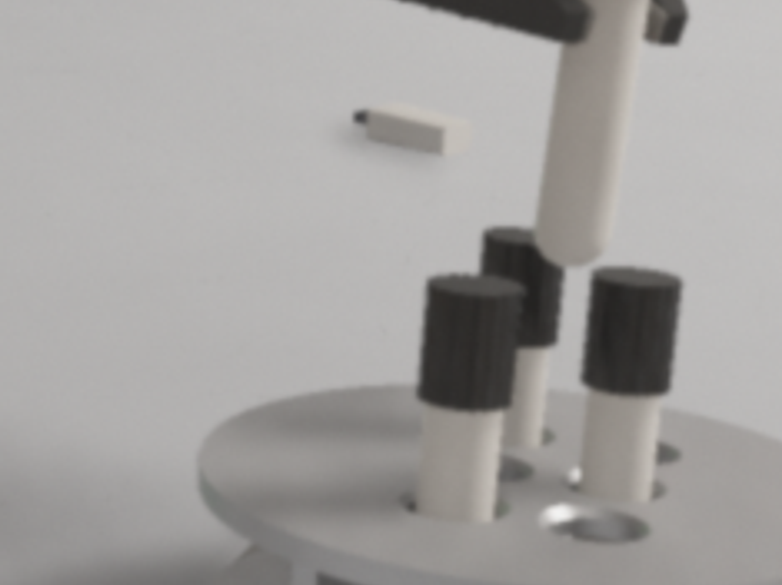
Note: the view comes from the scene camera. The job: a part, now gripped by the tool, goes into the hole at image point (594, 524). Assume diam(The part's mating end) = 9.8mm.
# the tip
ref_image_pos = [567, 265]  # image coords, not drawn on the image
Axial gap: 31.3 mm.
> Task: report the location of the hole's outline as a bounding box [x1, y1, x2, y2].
[546, 509, 642, 540]
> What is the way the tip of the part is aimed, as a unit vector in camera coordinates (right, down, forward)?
[-0.15, 0.95, 0.27]
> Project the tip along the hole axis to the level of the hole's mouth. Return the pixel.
[543, 502]
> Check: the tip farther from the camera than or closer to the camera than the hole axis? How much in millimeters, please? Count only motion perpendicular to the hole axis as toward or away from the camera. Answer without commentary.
7.1 mm farther
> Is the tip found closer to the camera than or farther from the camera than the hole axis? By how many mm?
7.1 mm farther
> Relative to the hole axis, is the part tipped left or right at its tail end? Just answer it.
right
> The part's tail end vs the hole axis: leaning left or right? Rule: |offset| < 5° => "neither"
neither
